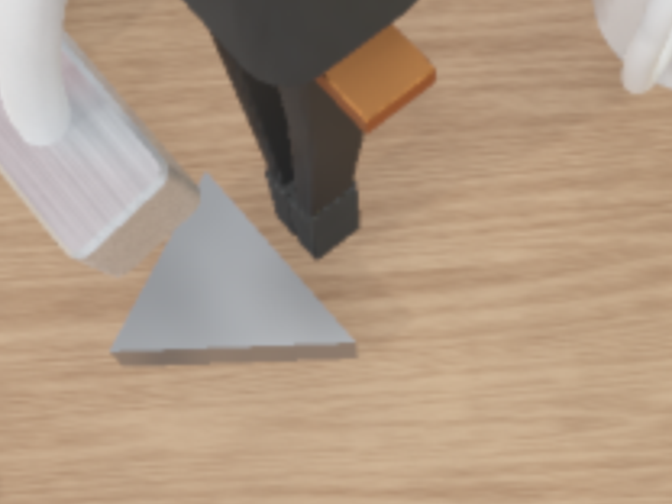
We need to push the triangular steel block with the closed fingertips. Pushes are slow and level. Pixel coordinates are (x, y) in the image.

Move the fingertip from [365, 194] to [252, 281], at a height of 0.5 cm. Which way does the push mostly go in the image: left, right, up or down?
left

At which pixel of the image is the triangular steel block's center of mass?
[227, 296]

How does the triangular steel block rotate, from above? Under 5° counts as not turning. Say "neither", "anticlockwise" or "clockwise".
neither
